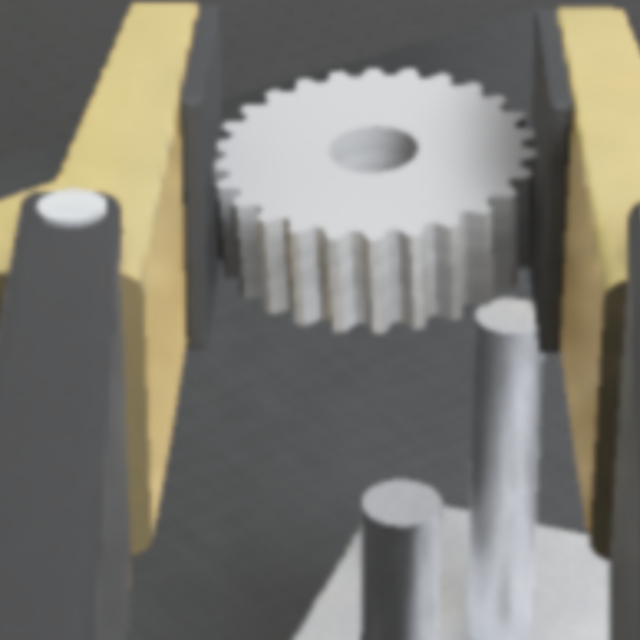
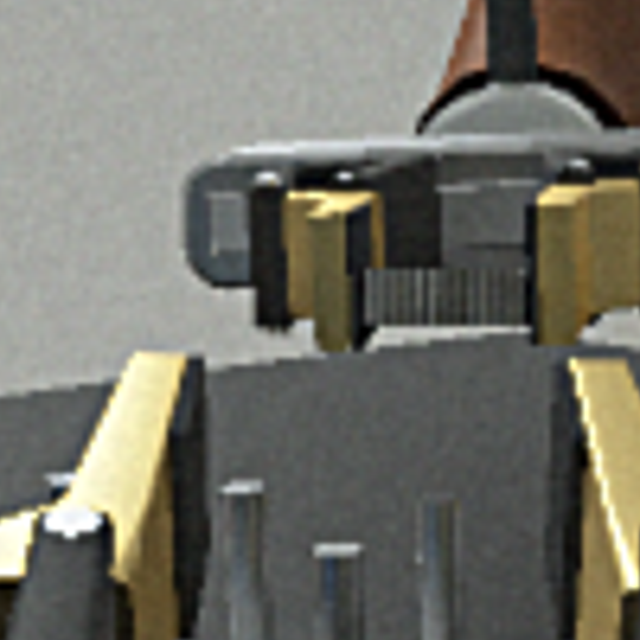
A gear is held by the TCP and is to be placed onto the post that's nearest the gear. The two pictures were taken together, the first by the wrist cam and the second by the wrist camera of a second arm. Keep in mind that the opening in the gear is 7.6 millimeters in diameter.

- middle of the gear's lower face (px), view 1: (378, 238)
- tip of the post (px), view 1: (401, 502)
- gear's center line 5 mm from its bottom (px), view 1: (375, 189)
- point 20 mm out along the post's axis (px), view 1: (406, 312)
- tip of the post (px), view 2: (436, 497)
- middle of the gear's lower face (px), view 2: (446, 324)
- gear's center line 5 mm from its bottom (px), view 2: (446, 293)
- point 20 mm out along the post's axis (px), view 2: (431, 376)
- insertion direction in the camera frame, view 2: [0.05, 0.98, 0.18]
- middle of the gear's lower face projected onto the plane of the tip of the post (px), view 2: (453, 495)
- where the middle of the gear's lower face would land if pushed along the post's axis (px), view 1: (373, 512)
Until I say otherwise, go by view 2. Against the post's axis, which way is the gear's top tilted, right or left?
right
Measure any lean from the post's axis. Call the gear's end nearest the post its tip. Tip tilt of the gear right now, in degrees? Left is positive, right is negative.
+4°
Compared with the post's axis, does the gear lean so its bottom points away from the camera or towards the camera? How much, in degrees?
towards, 5°
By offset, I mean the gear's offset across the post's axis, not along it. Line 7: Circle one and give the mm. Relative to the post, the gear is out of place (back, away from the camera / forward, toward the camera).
Back, away from the camera, 1 mm
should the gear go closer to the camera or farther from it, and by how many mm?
closer to the camera, 1 mm
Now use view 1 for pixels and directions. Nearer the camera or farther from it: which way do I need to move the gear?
Farther from it.
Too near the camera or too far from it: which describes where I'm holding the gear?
Too near the camera.
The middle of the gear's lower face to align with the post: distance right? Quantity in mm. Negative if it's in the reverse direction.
3
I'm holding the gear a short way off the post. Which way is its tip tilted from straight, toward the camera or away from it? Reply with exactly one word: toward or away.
away
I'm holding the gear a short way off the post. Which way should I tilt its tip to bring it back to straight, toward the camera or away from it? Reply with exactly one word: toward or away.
toward
